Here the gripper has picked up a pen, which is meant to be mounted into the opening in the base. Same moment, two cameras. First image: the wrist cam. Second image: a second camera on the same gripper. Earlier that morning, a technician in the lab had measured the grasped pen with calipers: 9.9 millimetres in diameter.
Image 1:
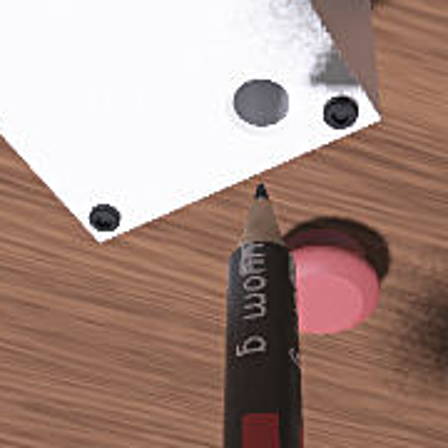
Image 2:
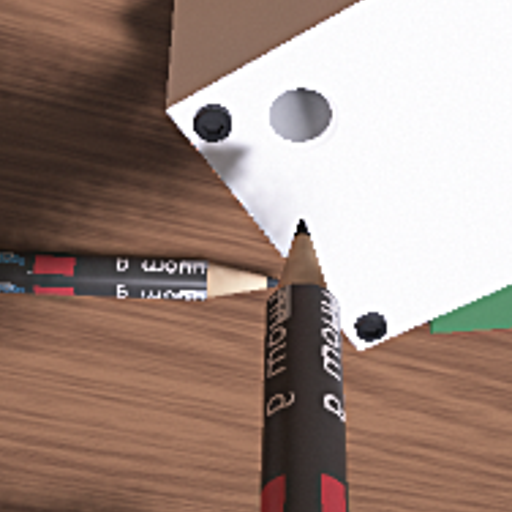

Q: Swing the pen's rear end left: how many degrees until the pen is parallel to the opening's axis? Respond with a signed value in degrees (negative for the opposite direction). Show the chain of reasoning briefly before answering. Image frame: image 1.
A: Leading end at [261, 185]
30 mm back along its center line: [262, 322]
If it were straight, that would be at [251, 322]
The difference has a component of 10.7 px right
At about 7.31 px/mm, that's 10.7 / 7.31 = 1.5 mm
Its rear end leans asin(1.5 / 30) = 3° that way, so its leading end points left
Answer: 3

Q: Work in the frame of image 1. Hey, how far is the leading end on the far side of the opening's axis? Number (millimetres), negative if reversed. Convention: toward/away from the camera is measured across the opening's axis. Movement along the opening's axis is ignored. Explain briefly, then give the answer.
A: Image 1: leading end at [261, 185], opening at [261, 106]
Image 2: leading end at [302, 221], opening at [300, 119]
Let g be the gap along the axis, d the offset away from image 1's camera, and s the offset to the right in image 1
s ≈ 1.0 mm
In image 1 it looks 12.5 mm out along the axis: 0.56 g + 0.83 d = 12.5
In image 2 it looks 14.7 mm out along the axis: 0.55 g - 0.83 d - 0.12 s = 14.7
Solving: g = 24.6 mm, d = -1.5 mm
Answer: -1.5
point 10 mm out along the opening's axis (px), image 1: [258, 139]
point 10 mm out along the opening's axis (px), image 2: [303, 155]
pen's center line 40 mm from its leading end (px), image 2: [303, 435]
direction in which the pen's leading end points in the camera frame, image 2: [0.00, -0.66, 0.75]
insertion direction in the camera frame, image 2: [-0.04, -0.65, 0.76]
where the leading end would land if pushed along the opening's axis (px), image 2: [293, 127]
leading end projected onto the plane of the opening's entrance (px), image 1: [267, 99]
